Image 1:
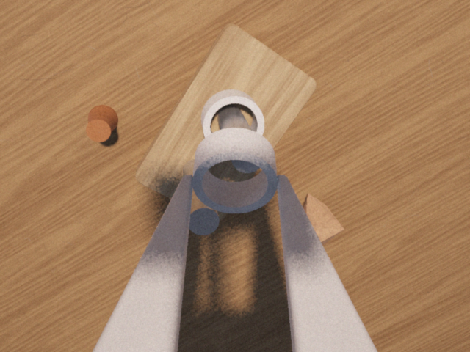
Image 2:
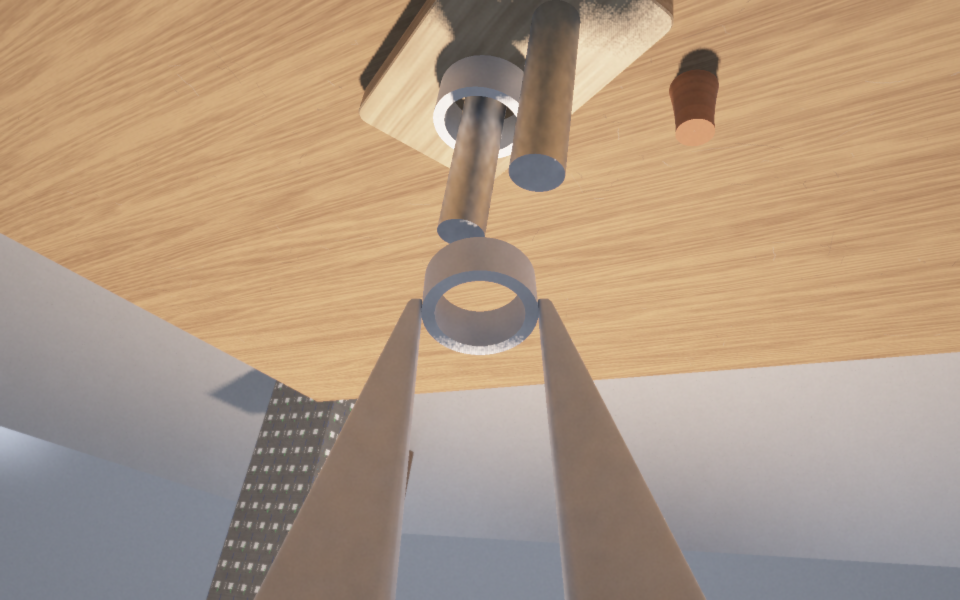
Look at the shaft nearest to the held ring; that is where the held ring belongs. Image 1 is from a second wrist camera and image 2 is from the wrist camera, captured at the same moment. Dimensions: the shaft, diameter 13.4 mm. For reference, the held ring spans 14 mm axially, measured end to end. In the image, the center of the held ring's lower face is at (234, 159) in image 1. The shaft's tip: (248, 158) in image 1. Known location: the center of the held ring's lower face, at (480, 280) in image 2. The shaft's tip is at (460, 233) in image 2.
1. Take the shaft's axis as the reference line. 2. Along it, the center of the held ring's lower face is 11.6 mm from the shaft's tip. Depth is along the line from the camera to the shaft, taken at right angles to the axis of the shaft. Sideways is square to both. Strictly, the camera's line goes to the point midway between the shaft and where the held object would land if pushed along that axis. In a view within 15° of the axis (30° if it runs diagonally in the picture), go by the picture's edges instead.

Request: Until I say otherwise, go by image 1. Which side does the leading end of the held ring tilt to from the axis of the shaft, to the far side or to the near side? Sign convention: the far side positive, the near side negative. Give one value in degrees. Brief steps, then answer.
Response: Leading end at (234, 159)
10 mm back along its center line: (234, 177)
If it were straight, that would be at (238, 170)
The difference has a component of 6.2 px to the far side
At about 2.52 px/mm, that's 6.2 / 2.52 = 2.5 mm
Its back end leans asin(2.5 / 10) = 14° that way, so its leading end points to the near side
Answer: -14

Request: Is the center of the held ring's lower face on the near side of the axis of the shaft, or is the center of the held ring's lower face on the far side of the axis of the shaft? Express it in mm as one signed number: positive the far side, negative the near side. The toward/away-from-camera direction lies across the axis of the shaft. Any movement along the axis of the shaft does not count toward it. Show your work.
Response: Image 1: leading end at (234, 159), shaft at (248, 158)
Image 2: leading end at (480, 280), shaft at (460, 233)
Let g be the gap along the axis, d the offset away from image 1's camera, and s the offset to the right in image 1
s ≈ -4.9 mm
In image 1 it looks -1.5 mm out along the axis: 0.41 g + 0.91 d + 0.03 s = -1.5
In image 2 it looks 11.5 mm out along the axis: 0.83 g - 0.49 d + 0.27 s = 11.5
Solving: g = 11.5 mm, d = -6.7 mm
Answer: -6.7

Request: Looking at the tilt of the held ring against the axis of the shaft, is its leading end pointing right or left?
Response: right

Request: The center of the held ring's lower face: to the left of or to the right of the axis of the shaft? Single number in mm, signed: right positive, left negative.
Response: -4.9
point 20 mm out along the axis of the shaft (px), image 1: (257, 178)
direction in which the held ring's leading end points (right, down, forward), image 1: [0.00, -0.68, 0.73]
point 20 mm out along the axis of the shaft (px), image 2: (448, 295)
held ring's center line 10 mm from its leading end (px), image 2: (480, 305)
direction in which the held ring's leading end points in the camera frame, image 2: [0.00, -0.68, 0.73]
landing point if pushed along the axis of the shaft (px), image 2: (485, 245)
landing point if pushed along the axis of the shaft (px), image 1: (230, 148)
